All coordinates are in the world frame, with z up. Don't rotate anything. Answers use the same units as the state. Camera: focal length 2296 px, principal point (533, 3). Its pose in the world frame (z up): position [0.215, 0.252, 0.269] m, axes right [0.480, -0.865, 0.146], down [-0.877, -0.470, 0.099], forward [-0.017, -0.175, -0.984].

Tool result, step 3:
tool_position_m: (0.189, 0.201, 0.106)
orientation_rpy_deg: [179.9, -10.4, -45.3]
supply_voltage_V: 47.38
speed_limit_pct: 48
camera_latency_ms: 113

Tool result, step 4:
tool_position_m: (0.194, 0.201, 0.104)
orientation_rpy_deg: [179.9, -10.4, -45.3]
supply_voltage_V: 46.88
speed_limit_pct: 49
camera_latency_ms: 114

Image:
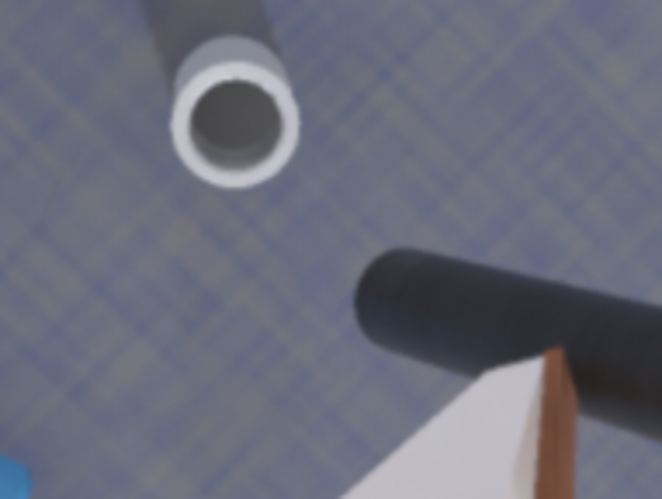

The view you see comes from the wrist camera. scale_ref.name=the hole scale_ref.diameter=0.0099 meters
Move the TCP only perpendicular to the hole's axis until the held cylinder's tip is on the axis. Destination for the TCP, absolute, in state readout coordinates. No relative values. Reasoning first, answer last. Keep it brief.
Now at (0.194, 0.201, 0.104)
Move by (0.002, 0.018, 0.000)
x: 0.194 + 0.002 = 0.196
y: 0.201 + 0.018 = 0.219
z: 0.104 + 0.000 = 0.104
Answer: (0.196, 0.219, 0.104)
